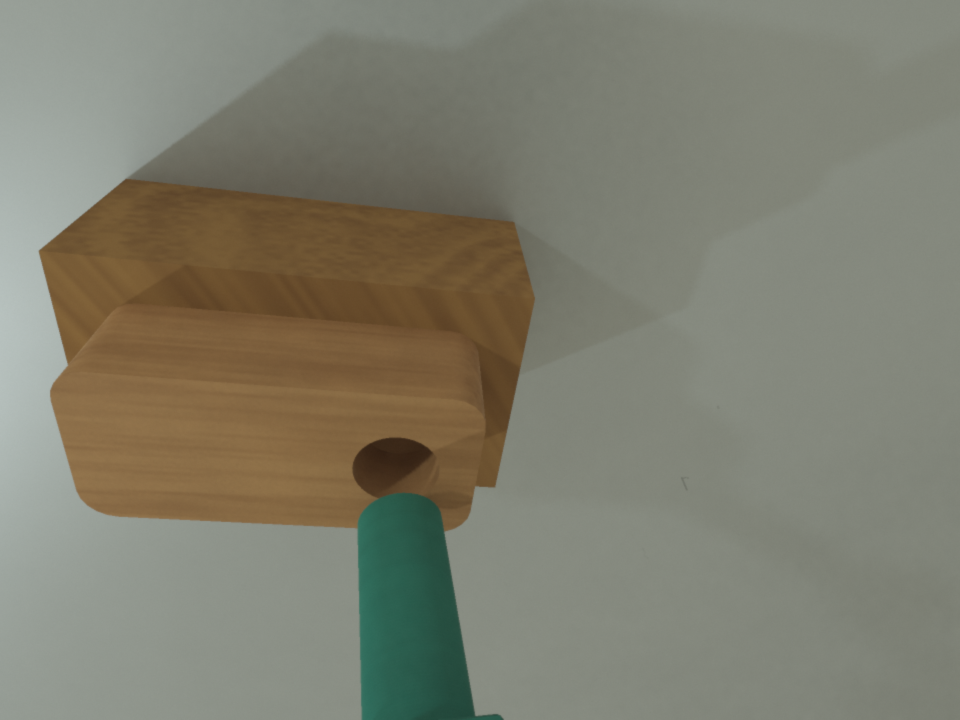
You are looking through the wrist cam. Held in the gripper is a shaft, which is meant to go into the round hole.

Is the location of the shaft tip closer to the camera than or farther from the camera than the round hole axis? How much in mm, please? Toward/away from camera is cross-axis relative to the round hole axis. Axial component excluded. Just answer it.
7.6 mm farther
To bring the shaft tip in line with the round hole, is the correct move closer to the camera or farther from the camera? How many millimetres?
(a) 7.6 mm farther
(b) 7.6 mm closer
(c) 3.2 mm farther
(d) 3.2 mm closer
b
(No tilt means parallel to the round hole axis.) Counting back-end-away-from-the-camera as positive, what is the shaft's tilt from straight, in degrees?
-2 degrees
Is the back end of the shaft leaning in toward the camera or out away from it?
toward
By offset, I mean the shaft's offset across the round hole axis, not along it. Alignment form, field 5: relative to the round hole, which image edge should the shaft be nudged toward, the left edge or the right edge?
Left edge
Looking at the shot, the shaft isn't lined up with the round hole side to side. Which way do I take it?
Left
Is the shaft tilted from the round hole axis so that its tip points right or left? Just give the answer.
Left
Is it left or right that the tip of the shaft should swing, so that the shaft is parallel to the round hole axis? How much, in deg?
6° right
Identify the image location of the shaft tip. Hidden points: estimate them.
x=399, y=520
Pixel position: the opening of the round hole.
x=396, y=470
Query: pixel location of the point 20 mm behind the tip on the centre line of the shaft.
x=408, y=610
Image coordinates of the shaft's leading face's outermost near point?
x=401, y=492
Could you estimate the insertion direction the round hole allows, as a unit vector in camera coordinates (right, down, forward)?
[-0.06, -0.56, 0.83]
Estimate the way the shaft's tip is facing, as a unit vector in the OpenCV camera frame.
[-0.17, -0.54, 0.83]
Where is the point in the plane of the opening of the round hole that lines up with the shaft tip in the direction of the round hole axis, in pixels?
x=400, y=499
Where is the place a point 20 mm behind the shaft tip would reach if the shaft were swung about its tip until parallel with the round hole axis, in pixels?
x=394, y=613
